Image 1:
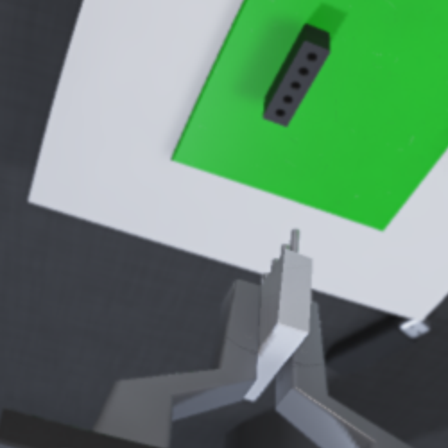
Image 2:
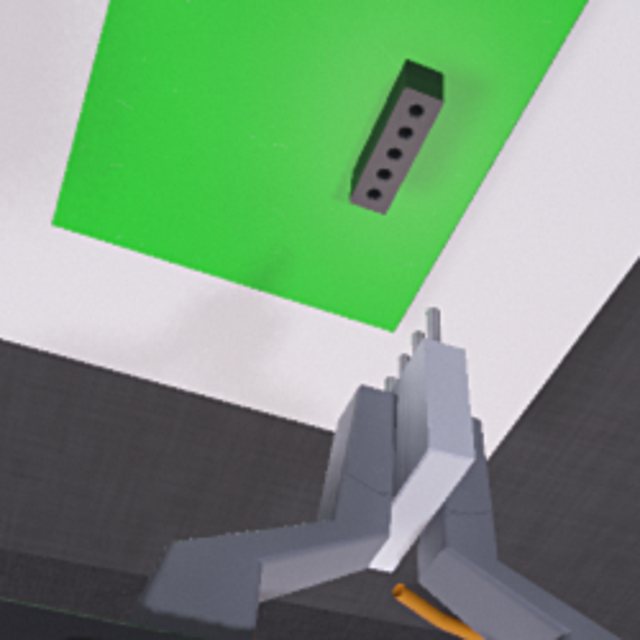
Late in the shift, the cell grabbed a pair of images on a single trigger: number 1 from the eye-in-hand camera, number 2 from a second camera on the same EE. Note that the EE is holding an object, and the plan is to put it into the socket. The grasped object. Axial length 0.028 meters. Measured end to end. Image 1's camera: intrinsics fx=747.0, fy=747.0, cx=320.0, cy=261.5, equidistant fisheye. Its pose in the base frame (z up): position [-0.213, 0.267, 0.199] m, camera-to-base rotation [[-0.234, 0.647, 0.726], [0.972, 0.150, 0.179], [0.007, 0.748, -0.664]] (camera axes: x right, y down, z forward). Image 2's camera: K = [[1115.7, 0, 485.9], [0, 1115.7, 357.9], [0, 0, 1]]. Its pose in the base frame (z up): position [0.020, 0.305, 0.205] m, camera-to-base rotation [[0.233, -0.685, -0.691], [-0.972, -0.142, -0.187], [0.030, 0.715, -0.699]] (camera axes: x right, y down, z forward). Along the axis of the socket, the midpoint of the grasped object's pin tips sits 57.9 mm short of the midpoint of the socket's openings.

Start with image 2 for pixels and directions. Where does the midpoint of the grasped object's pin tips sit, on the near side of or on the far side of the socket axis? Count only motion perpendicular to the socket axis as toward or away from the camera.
near side
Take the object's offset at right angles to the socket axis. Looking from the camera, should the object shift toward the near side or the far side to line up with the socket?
Far side
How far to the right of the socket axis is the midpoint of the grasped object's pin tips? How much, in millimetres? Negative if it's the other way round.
2.8
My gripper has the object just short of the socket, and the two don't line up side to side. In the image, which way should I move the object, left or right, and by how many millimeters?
Left, 2.8 mm
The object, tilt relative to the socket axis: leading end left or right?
left
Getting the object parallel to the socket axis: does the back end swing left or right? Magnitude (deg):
left, 3°
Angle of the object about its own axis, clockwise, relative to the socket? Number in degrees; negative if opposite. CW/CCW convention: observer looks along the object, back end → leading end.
0
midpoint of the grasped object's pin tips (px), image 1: (276, 261)
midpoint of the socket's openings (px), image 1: (295, 86)
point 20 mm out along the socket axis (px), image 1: (293, 132)
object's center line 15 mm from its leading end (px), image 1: (270, 315)
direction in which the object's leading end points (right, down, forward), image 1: [0.04, -0.73, 0.68]
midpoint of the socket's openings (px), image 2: (394, 154)
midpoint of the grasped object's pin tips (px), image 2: (404, 358)
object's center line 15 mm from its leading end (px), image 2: (407, 439)
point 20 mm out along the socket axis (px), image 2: (391, 222)
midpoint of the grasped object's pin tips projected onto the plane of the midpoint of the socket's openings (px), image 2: (411, 129)
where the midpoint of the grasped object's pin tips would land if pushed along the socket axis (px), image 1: (283, 102)
